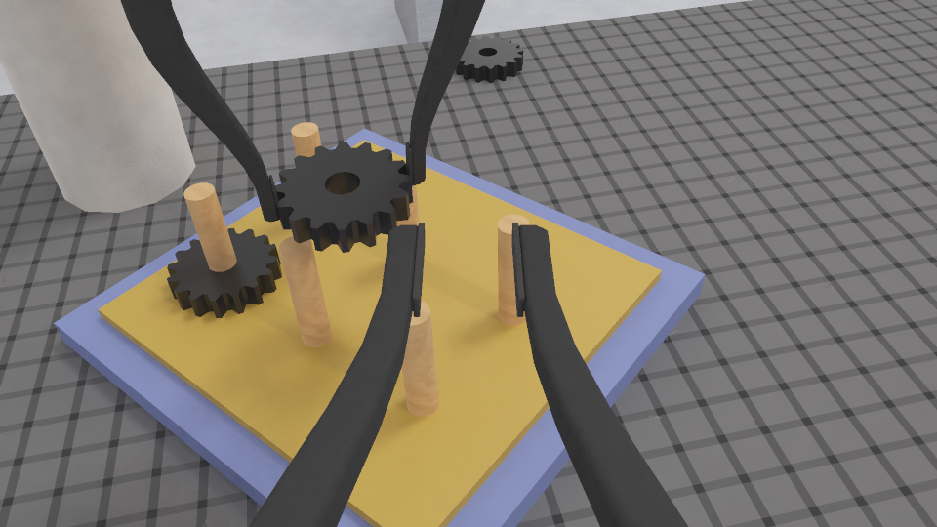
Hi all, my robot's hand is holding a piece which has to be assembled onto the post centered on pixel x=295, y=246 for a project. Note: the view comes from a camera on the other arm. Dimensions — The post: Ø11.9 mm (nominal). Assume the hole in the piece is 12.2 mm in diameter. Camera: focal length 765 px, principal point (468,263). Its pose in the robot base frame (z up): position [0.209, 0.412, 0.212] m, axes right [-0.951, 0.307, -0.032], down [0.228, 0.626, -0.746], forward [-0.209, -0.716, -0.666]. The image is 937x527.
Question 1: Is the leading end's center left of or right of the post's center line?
Right
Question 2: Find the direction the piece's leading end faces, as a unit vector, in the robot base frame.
[-0.01, -0.07, -1.00]
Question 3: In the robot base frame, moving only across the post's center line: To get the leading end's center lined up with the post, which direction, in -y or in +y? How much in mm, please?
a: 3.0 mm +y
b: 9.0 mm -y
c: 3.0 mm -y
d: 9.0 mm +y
c
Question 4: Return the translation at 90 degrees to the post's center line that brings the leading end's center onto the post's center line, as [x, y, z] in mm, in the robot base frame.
[20.4, -3.0, 0.0]
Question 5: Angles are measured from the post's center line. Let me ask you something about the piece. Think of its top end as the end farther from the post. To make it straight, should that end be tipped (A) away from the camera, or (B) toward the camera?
A
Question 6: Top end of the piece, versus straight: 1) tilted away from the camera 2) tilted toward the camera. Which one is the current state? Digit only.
2
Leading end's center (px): (346,205)
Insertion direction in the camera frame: [0.03, 0.75, 0.67]
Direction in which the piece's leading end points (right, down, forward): [0.01, 0.70, 0.72]
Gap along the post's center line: 15.2 mm
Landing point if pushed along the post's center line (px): (352,238)
